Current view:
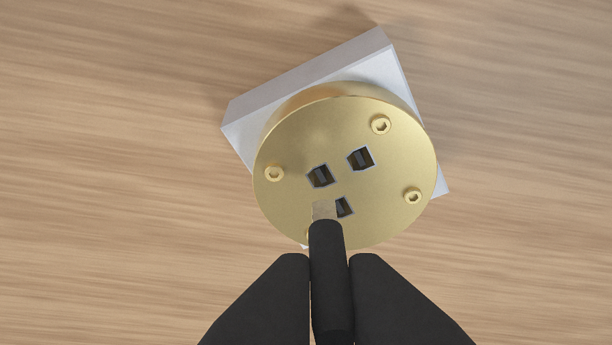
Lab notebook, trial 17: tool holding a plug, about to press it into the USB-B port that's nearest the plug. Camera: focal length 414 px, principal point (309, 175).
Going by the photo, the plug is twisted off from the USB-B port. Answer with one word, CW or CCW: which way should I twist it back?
CCW

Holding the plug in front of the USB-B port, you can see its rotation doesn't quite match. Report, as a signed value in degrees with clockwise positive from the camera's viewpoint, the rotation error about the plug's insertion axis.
+27 degrees

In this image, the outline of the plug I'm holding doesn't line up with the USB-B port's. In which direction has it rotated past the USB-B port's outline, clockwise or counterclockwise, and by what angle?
Clockwise, 27°.
